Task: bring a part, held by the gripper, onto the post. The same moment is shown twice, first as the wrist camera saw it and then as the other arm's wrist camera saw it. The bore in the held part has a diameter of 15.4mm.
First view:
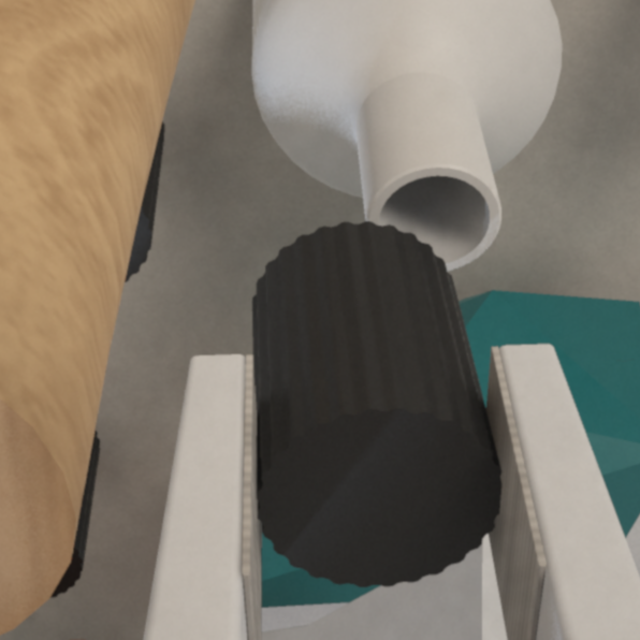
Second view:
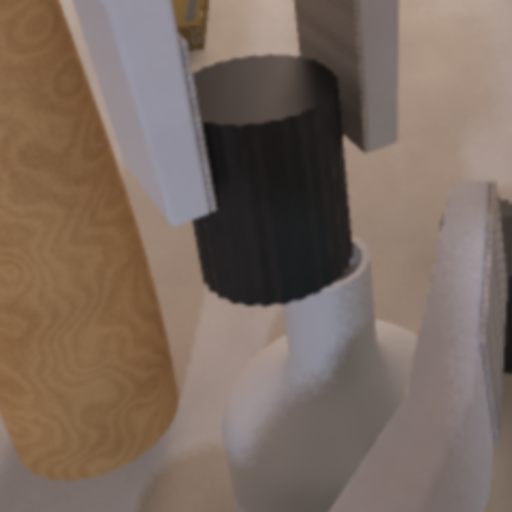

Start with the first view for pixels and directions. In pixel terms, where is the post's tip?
[434, 221]
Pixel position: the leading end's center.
[353, 306]
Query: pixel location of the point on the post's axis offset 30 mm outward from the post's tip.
[471, 426]
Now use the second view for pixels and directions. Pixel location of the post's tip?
[324, 259]
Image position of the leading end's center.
[279, 259]
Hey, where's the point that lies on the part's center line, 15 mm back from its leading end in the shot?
[267, 170]
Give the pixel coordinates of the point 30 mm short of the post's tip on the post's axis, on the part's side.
[306, 95]
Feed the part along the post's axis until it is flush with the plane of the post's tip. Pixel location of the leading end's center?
[284, 300]
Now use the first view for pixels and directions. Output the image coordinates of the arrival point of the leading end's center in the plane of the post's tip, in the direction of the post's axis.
[349, 259]
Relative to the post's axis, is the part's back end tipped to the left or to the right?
right
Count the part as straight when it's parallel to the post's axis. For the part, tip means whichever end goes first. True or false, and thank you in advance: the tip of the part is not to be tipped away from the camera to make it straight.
True
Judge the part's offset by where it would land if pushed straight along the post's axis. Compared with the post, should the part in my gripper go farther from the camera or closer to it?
It should go closer to the camera.
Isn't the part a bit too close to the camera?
No
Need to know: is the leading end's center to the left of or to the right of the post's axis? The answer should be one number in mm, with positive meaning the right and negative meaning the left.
-9.5
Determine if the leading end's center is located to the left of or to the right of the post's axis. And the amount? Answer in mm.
9.5 mm left
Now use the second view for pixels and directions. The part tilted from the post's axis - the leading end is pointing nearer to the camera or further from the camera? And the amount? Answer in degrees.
4 degrees nearer
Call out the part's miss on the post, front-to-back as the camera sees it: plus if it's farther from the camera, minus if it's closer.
-7.8 mm
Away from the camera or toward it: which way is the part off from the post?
toward
